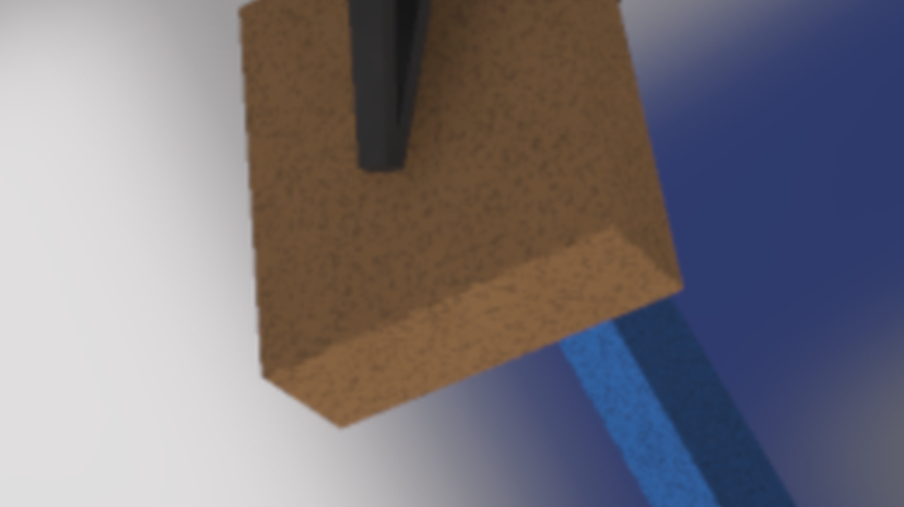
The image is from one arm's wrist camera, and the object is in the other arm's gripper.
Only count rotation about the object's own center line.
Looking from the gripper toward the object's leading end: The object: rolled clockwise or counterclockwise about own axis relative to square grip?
Counterclockwise
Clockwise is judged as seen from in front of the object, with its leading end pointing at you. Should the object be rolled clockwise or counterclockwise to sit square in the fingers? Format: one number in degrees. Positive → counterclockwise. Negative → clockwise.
17.7
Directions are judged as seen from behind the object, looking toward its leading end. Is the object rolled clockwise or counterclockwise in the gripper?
Counterclockwise
